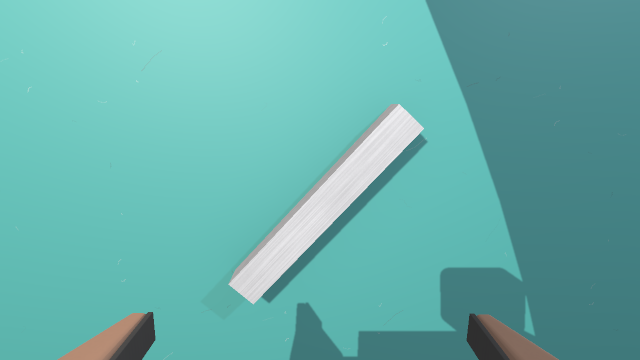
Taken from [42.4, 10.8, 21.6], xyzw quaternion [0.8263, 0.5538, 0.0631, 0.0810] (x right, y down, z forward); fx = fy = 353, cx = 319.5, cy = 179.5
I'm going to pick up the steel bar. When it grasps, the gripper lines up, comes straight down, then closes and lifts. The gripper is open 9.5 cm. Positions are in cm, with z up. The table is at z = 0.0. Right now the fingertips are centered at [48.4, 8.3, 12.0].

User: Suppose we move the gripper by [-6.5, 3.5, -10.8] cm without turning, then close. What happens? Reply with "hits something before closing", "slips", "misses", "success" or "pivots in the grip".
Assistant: misses

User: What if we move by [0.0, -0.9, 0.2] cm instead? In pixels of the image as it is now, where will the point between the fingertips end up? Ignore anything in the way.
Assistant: [285, 338]

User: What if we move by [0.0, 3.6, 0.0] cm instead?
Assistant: [422, 284]
